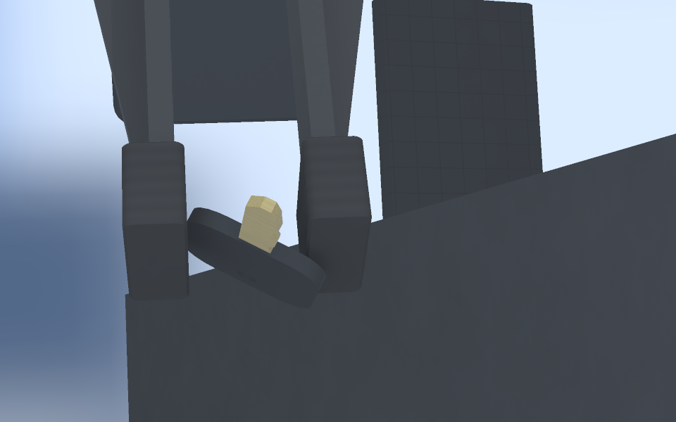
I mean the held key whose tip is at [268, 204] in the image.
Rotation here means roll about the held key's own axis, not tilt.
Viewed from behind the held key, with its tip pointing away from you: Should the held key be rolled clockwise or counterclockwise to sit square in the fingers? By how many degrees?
clockwise, 29°

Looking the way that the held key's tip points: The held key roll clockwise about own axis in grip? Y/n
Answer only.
no
